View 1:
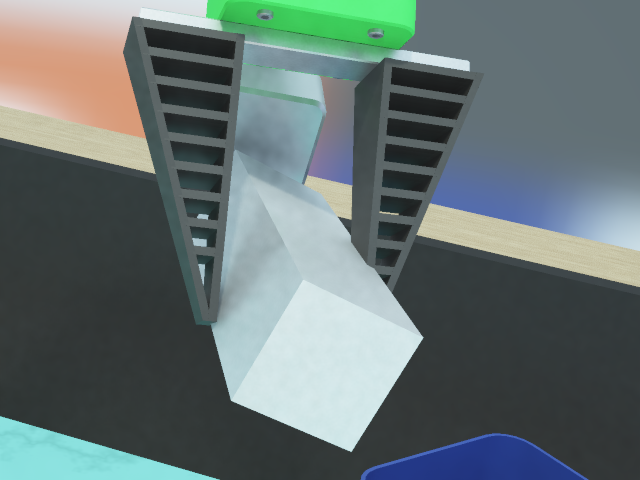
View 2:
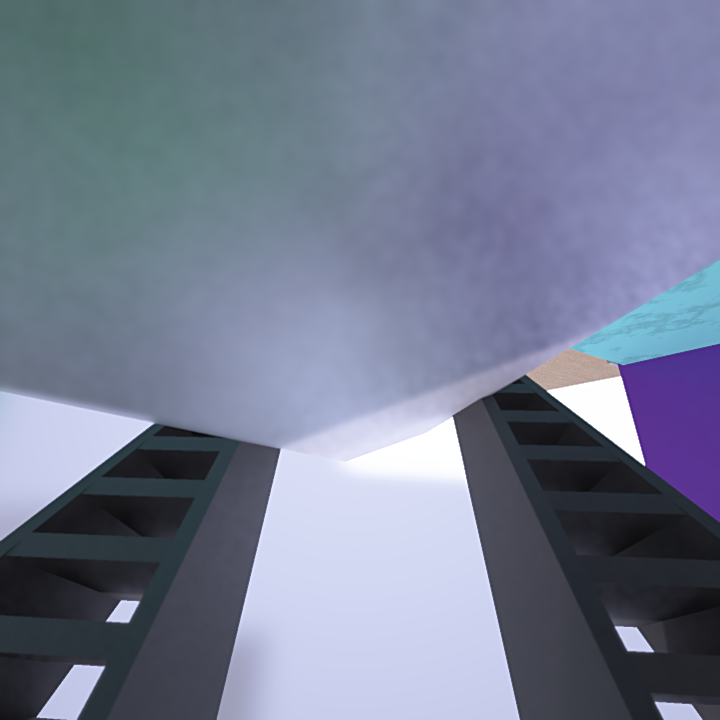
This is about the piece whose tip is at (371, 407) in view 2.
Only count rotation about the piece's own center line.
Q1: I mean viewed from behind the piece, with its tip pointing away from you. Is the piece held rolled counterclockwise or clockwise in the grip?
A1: Counterclockwise

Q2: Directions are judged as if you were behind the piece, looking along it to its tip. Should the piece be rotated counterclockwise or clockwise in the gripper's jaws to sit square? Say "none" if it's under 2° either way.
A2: Clockwise

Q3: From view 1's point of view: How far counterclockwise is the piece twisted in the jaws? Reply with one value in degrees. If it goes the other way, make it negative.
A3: -20

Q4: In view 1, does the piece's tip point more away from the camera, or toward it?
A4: Toward

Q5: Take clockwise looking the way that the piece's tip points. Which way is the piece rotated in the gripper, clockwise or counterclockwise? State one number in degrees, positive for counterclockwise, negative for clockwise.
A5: 20

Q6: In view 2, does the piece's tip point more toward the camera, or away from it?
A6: Away
